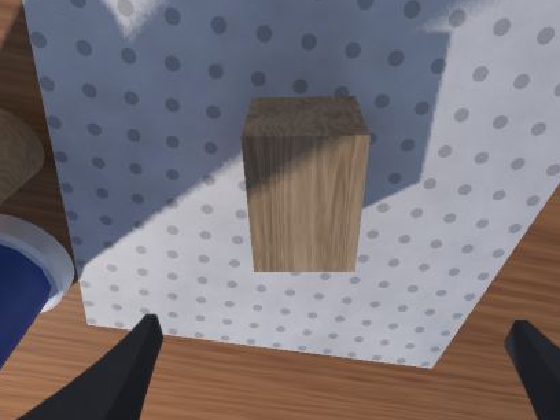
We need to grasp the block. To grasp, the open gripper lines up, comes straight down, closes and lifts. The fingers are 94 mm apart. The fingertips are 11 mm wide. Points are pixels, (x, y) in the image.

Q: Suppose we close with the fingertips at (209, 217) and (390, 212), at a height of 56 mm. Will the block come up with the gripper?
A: No
